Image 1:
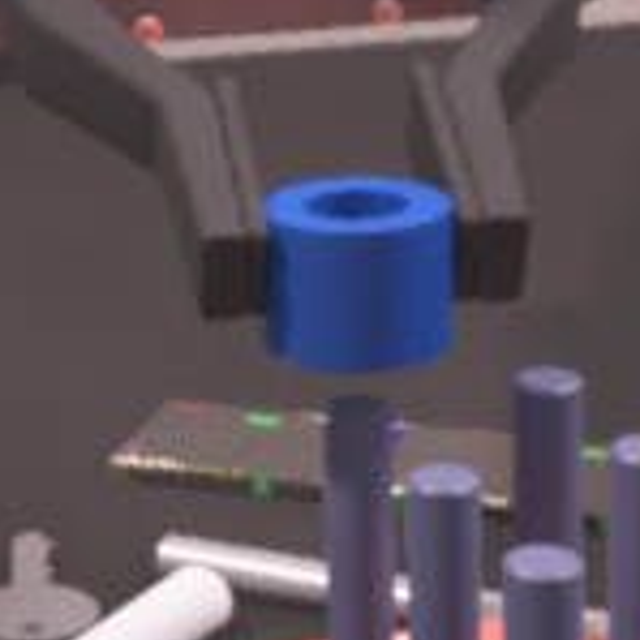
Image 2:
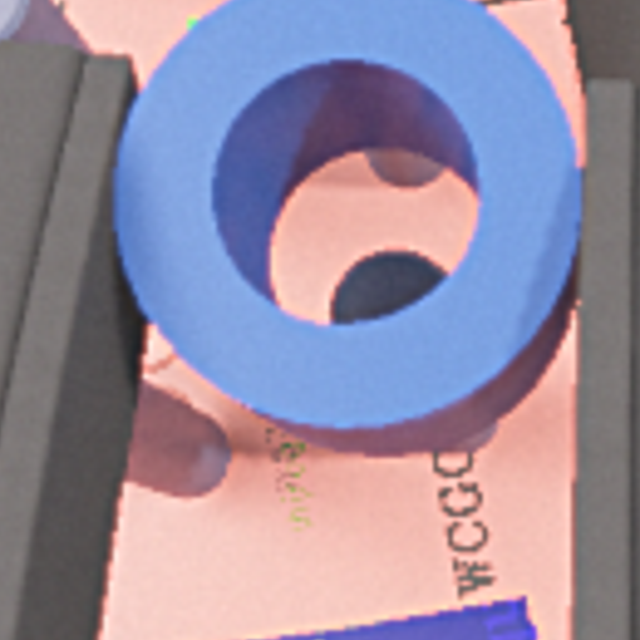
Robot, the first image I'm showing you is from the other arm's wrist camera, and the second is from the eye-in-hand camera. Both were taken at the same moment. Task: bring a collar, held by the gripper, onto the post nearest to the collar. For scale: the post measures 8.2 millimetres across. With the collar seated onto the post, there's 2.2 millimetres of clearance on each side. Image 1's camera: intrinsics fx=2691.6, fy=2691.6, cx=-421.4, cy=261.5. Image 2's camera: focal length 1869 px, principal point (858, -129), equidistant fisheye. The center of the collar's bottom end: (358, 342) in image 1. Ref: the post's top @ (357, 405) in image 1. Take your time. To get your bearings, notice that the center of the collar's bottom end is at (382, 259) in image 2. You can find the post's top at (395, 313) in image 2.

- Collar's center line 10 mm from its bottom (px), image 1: (356, 265)
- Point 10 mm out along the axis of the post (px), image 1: (356, 329)
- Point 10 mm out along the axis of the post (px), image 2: (377, 285)
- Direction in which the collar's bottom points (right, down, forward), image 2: [-0.14, 0.38, 0.91]
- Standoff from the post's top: 8.8 mm
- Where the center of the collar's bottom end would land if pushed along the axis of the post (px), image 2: (397, 286)
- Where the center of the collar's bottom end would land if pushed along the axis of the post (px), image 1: (359, 409)

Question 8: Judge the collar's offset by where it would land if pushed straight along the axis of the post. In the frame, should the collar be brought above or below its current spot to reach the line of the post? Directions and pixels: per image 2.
Below
